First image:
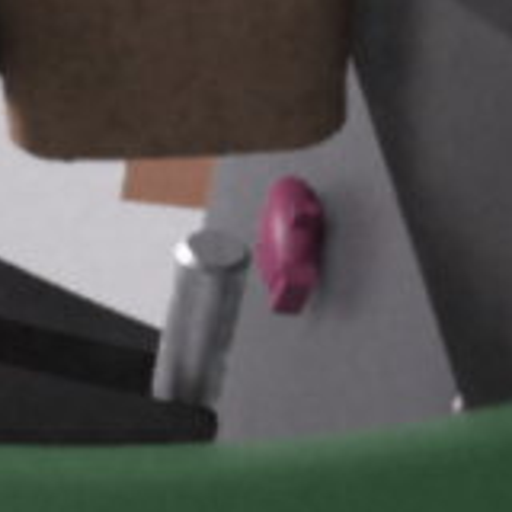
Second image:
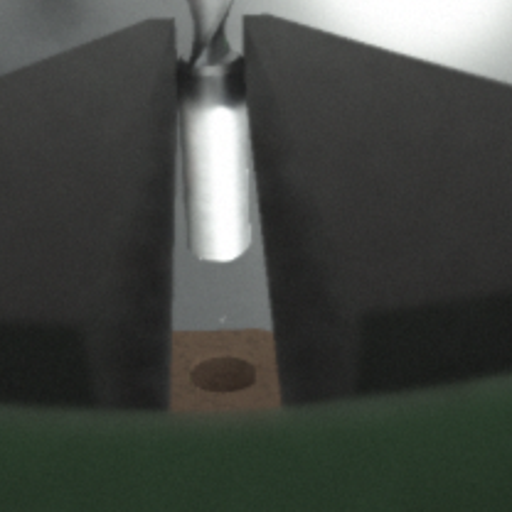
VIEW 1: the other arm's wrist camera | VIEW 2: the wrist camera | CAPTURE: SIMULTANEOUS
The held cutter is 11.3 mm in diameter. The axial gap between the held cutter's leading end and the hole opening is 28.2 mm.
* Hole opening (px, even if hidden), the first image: (206, 86)
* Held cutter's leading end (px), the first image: (215, 247)
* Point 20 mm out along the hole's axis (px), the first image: (210, 204)
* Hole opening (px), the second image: (223, 370)
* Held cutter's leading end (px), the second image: (218, 246)
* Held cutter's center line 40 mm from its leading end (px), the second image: (209, 42)
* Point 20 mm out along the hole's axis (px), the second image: (220, 286)
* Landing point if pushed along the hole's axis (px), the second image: (223, 369)
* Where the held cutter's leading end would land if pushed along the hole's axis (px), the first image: (209, 86)
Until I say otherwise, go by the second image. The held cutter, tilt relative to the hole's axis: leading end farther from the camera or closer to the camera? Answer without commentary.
Farther
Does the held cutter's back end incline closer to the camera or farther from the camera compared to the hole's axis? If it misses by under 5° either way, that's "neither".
Closer
